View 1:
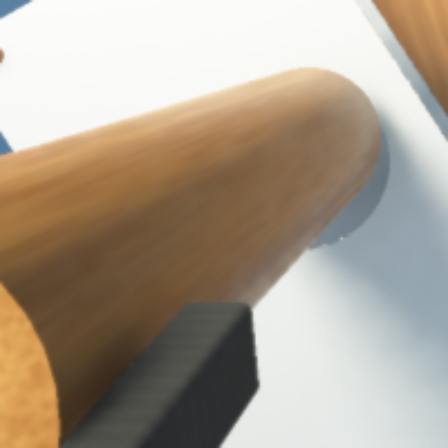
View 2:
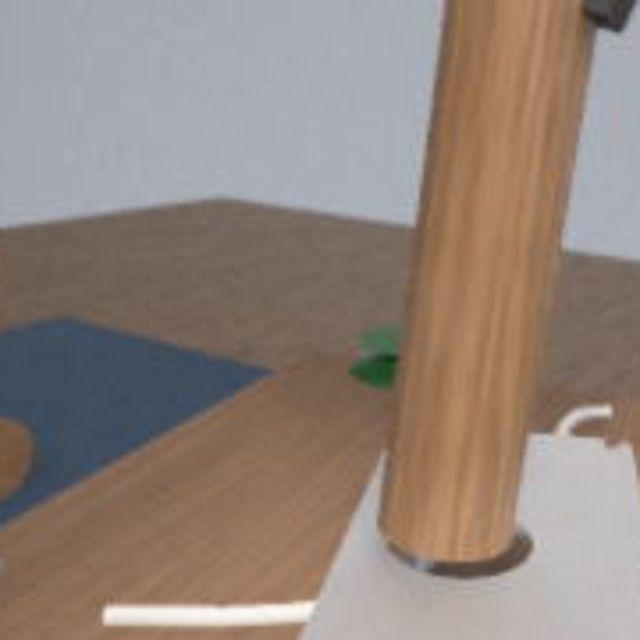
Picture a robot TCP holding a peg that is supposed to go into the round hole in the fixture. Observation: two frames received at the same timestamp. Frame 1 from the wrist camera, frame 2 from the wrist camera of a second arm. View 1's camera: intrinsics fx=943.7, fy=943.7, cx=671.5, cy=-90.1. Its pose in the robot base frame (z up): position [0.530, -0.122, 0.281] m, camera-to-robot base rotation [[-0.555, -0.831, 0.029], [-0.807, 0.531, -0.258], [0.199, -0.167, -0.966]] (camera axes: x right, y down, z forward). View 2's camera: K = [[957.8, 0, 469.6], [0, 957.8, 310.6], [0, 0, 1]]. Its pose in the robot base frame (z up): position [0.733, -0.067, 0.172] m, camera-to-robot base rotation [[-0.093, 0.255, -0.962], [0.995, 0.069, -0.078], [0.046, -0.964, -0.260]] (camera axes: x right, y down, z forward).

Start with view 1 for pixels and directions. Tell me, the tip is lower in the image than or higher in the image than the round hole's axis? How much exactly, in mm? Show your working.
Tip at (305, 141), round hole at (307, 167)
Gap along the axis ≈ 5.4 mm
Pushed straight in, it lands at (309, 139)
Its miss has a component of 27.5 px up in the image
Scale that way ≈ 4.85 px/mm
Offset = 27.5 / 4.85 = 5.7 mm
Answer: 5.7 mm higher
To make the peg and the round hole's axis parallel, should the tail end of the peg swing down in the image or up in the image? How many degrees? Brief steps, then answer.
Tip at (305, 141)
50 mm back along its center line: (227, 190)
If it were straight, that would be at (248, 163)
The difference has a component of 26.8 px down in the image
At about 6.65 px/mm, that's 26.8 / 6.65 = 4.0 mm
Its tail end leans asin(4.0 / 50) = 5° that way, so its tip points up in the image
Answer: 5° up
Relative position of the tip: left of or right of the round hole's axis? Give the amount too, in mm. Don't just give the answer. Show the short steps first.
Tip at (305, 141), round hole at (307, 167)
Gap along the axis ≈ 5.4 mm
Pushed straight in, it lands at (309, 139)
Its miss has a component of 0.2 px right
Scale that way ≈ 4.97 px/mm
Offset = 0.2 / 4.97 = 0.0 mm
Answer: 0.0 mm
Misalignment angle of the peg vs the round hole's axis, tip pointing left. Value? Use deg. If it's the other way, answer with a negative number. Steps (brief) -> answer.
Tip at (305, 141)
50 mm back along its center line: (227, 190)
If it were straight, that would be at (248, 163)
The difference has a component of 19.7 px left
At about 6.87 px/mm, that's 19.7 / 6.87 = 2.9 mm
Its tail end leans asin(2.9 / 50) = 3° that way, so its tip points right
Answer: -3
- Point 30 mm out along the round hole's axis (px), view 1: (278, 183)
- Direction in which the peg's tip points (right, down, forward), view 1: [-0.14, 0.09, 0.99]
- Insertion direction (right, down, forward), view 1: [-0.20, 0.17, 0.97]
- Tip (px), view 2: (444, 527)
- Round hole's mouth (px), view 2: (460, 540)
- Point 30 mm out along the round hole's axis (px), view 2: (466, 418)
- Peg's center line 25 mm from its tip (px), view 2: (460, 423)
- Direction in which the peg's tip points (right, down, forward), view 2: [-0.14, 0.96, 0.23]
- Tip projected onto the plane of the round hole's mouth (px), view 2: (443, 549)
